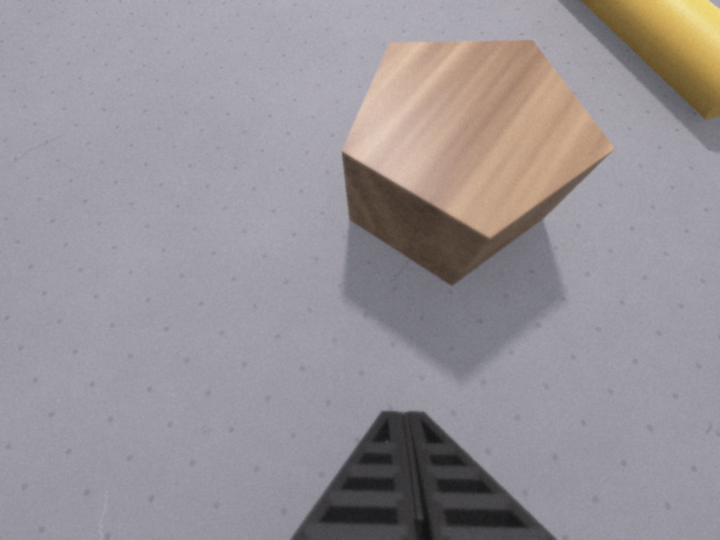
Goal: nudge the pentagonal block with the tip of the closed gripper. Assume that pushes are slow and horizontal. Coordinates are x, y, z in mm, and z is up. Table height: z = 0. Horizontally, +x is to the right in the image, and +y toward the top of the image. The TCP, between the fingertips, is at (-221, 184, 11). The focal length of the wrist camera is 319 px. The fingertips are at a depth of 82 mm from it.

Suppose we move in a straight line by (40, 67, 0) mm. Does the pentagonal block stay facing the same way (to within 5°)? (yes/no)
no
